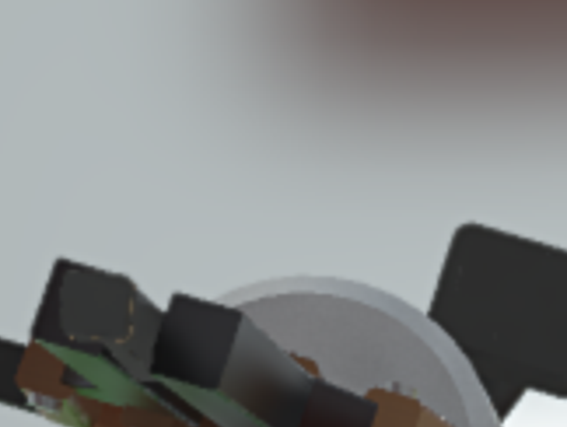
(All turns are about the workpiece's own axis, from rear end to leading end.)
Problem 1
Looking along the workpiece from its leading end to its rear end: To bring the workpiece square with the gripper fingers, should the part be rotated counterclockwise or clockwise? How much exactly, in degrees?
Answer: 13° clockwise
